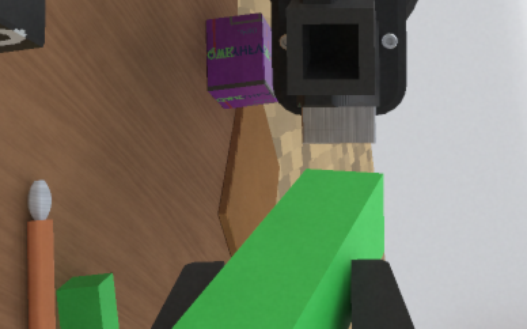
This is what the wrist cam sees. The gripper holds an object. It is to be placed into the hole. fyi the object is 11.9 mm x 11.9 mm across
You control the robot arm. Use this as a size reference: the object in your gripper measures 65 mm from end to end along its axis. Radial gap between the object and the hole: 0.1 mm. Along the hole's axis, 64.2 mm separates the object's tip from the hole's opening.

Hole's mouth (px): [330, 51]
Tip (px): [345, 209]
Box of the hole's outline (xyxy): [302, 23, 359, 79]
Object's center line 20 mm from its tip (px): [310, 263]
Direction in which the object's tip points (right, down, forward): [0.22, -0.06, 0.97]
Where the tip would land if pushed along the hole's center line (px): [356, 102]
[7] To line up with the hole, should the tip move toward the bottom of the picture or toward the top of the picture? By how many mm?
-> 11.0 mm up
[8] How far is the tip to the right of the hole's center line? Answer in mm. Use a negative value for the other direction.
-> 5.6
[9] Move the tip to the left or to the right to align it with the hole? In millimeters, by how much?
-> 5.6 mm left
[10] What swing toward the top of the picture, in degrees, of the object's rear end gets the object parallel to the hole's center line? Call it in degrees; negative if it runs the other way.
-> 0
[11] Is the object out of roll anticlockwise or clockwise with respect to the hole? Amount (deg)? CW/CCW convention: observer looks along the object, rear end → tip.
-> 0 degrees
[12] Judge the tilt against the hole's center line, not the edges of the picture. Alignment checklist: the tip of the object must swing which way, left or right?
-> left
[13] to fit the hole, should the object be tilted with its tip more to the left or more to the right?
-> left
